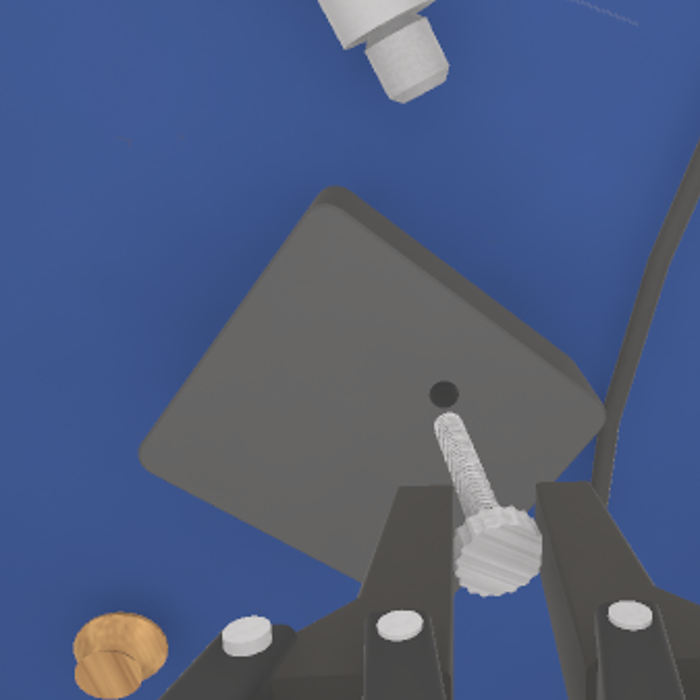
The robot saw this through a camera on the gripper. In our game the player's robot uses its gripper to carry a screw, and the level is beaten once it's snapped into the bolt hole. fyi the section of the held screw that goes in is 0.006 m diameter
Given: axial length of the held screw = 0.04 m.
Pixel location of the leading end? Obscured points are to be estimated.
(448, 424)
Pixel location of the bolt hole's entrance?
(444, 394)
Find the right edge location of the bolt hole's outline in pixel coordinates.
(458, 392)
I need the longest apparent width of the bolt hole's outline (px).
29
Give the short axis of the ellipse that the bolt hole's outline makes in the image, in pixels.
27
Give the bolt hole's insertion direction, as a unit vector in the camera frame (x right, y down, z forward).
[-0.16, -0.38, 0.91]
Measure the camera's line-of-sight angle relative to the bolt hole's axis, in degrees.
23.7
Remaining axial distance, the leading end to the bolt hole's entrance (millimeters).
13.5 mm
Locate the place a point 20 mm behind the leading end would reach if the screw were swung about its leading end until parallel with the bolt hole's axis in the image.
(456, 474)
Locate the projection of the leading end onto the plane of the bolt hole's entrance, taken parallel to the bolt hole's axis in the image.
(443, 397)
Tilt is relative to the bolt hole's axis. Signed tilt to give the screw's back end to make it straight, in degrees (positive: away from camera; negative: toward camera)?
-7.1°
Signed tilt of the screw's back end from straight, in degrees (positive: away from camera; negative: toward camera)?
+7.1°
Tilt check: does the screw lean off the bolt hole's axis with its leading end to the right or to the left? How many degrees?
6.3° left
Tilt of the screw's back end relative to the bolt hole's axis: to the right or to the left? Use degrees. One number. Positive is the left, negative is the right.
-6.3
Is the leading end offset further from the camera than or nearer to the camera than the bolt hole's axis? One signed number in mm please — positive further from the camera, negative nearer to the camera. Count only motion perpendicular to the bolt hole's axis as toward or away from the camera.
0.7
